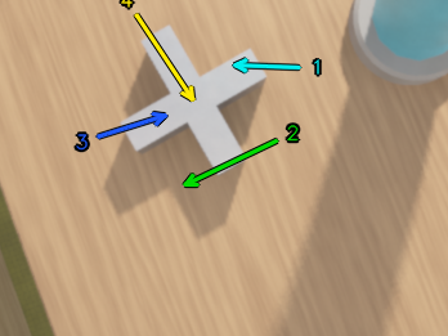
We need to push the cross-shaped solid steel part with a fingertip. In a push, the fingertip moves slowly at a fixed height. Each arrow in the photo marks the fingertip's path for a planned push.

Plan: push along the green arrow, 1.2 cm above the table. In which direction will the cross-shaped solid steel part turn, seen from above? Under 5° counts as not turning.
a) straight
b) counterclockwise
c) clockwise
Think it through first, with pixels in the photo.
The push goes from (276, 140) to (185, 184).
In the photo, it goes mostly left.
The center of mass is at (194, 102).
The push's line passes below the center of mass.
Pushing left, below the center of mass, turns it clockwise.
Answer: c
